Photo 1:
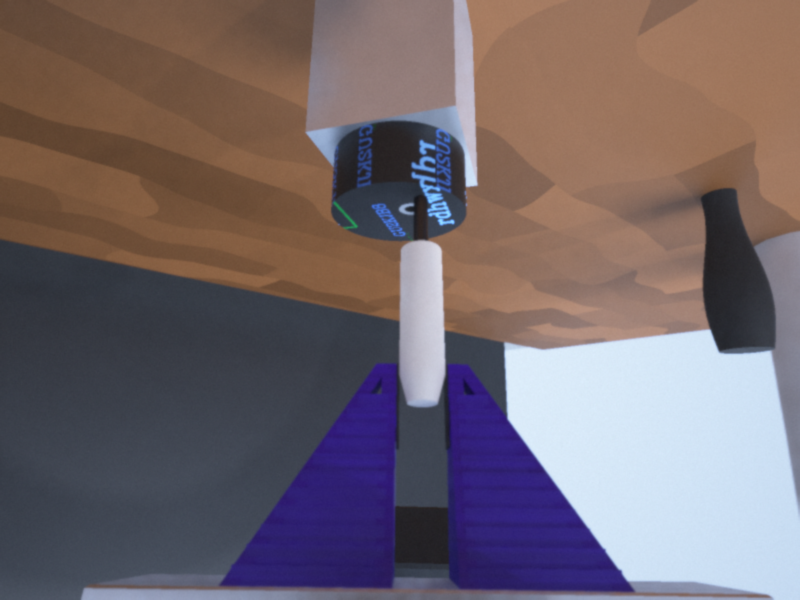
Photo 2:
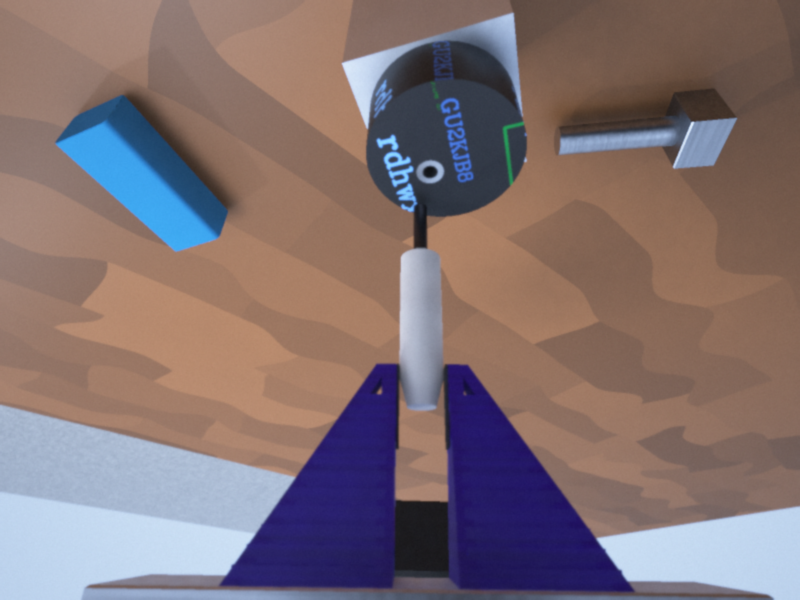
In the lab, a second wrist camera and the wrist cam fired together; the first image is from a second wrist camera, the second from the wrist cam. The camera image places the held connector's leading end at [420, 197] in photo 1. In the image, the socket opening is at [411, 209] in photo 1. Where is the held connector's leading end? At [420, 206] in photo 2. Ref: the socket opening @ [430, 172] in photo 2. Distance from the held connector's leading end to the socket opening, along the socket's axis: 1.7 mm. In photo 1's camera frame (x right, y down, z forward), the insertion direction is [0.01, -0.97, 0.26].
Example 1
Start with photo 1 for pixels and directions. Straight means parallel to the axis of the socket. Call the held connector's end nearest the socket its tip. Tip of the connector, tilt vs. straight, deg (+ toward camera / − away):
-11°

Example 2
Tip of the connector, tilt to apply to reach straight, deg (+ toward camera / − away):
11°

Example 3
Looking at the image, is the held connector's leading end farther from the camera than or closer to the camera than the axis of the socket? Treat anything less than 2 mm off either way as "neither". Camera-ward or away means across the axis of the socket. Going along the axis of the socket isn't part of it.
Closer

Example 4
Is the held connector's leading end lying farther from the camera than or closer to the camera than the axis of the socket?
Closer
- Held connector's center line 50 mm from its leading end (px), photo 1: [422, 366]
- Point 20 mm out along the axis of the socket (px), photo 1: [410, 270]
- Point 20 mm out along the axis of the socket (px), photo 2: [432, 222]
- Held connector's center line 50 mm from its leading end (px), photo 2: [421, 371]
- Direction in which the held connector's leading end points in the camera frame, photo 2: [0.01, -0.90, 0.44]
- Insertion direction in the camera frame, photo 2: [0.01, -0.79, 0.61]
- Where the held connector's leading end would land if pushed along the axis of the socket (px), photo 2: [420, 202]
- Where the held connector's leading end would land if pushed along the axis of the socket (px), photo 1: [420, 192]

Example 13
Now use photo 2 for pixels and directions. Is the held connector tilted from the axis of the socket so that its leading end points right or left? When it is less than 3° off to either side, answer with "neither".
neither
